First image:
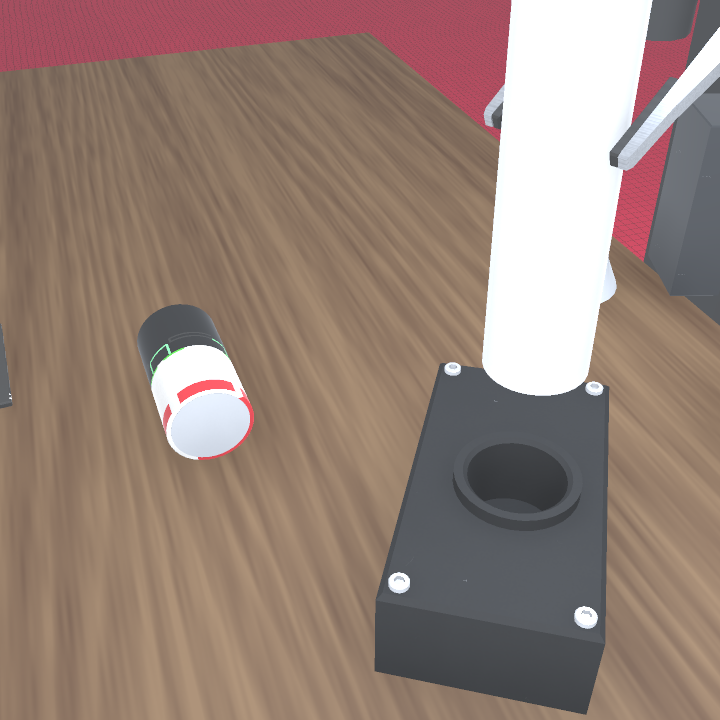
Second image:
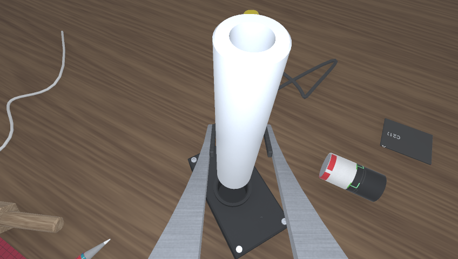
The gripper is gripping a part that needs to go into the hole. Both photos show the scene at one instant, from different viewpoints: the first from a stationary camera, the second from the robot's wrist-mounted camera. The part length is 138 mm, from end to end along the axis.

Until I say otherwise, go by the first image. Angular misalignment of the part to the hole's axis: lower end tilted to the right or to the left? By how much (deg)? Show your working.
Lower end at (535, 362)
50 mm back along its center line: (555, 200)
If it were straight, that would be at (558, 201)
The difference has a component of 2.9 px to the left
At about 4.11 px/mm, that's 2.9 / 4.11 = 0.7 mm
Its upper end leans asin(0.7 / 50) = 1° that way, so its lower end points to the right
So: right, 1°
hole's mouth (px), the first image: (517, 473)
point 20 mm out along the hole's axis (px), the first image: (524, 424)
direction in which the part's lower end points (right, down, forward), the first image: [0.02, 0.81, 0.59]
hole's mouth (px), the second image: (232, 186)
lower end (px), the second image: (234, 172)
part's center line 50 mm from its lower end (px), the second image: (237, 145)
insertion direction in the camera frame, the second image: [-0.01, 0.52, 0.86]
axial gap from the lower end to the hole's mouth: 42.2 mm
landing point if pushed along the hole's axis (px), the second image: (232, 187)
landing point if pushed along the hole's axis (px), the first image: (519, 471)
